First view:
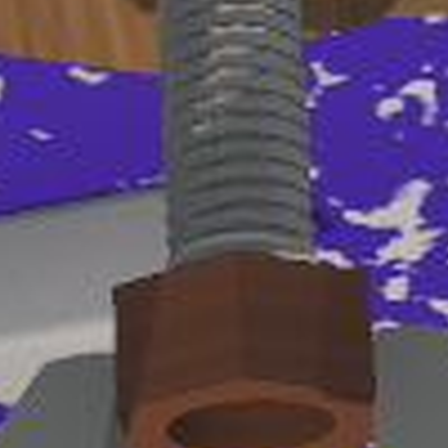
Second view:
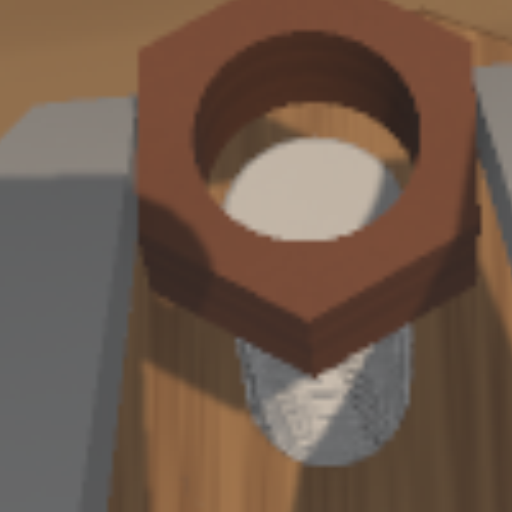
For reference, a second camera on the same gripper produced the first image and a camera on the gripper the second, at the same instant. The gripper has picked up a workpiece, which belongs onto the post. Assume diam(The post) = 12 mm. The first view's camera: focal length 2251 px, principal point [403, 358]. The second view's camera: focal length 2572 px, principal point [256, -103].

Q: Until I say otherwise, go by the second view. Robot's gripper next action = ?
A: It's lined up and straight, so slide it straight on.
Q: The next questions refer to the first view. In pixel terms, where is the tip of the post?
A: [242, 270]
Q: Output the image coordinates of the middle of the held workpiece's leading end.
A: [244, 303]
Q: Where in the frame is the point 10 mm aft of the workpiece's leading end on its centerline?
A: [250, 425]
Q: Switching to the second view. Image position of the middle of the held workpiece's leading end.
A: [312, 201]
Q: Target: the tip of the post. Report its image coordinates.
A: [314, 222]
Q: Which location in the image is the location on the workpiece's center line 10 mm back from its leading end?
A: [306, 135]
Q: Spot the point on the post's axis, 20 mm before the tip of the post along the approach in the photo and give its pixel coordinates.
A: [302, 87]
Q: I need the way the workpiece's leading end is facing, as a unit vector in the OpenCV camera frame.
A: [0.05, 0.48, 0.88]
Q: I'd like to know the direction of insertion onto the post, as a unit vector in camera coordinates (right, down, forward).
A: [0.05, 0.48, 0.88]
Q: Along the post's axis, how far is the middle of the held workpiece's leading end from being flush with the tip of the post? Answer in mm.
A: 2.7 mm
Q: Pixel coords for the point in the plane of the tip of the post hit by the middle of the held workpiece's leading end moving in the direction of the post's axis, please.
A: [314, 218]
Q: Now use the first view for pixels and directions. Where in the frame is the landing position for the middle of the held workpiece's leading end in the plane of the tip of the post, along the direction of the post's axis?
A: [242, 271]
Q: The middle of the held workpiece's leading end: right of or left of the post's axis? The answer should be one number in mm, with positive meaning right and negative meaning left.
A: 0.0
